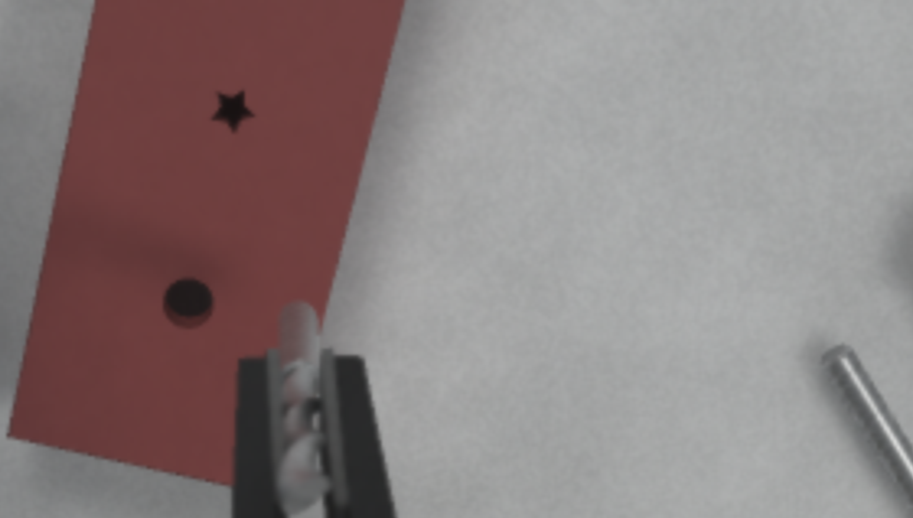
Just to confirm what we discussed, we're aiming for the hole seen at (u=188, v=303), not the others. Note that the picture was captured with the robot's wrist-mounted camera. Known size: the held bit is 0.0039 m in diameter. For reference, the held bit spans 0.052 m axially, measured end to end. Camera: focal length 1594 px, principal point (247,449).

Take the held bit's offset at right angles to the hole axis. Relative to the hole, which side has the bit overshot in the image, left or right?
Right
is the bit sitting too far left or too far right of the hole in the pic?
too far right
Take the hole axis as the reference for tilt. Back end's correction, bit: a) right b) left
a
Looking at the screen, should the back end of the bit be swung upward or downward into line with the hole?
upward
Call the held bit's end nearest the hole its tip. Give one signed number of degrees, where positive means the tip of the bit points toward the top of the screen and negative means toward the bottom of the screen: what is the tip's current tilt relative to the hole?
2
